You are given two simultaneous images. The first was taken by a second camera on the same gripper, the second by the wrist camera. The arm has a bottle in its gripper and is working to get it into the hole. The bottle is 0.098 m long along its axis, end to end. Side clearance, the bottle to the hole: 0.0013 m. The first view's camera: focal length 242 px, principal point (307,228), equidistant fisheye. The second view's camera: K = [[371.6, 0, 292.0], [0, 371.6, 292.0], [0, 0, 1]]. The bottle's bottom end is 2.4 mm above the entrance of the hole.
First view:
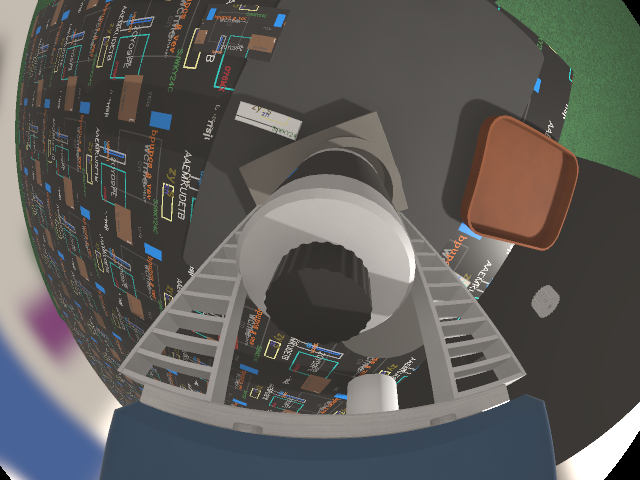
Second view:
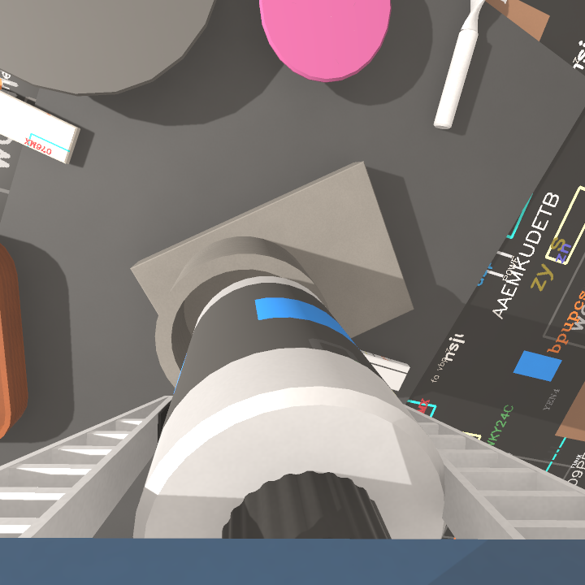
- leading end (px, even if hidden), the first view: (336,192)
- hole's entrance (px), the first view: (347,193)
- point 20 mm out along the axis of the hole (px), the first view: (347,202)
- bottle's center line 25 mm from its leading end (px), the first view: (334,206)
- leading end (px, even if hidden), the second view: (265,343)
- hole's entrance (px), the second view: (247,340)
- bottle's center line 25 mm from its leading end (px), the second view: (270,373)
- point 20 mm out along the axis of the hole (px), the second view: (248,364)
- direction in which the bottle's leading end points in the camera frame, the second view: [-0.14, -0.25, 0.96]
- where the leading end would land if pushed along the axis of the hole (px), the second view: (264,341)
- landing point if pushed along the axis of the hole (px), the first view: (336,191)
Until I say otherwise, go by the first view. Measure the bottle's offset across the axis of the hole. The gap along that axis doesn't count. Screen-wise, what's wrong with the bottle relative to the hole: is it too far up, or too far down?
It's too far up on the screen.
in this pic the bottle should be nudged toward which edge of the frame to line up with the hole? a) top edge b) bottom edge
b
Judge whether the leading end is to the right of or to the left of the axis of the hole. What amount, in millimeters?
6.9 mm left
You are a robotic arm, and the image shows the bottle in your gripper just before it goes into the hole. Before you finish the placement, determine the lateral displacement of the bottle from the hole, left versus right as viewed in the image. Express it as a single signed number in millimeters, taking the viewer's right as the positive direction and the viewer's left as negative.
-6.9 mm
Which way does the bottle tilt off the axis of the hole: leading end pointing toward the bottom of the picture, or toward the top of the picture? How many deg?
3 degrees up
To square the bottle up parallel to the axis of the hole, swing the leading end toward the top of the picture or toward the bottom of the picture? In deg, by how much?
3 degrees down
